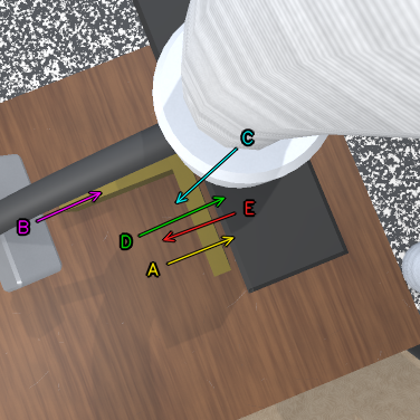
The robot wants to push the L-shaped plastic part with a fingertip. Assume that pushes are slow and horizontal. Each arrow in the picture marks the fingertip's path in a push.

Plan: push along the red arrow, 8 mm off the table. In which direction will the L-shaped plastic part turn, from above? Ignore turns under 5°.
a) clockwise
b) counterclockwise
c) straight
a
